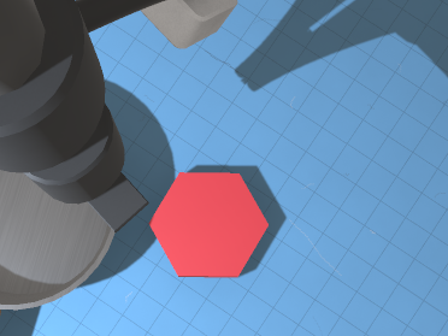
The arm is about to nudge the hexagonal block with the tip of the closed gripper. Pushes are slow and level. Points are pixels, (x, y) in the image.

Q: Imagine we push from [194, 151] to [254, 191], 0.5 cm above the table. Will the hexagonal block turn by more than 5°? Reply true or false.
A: true
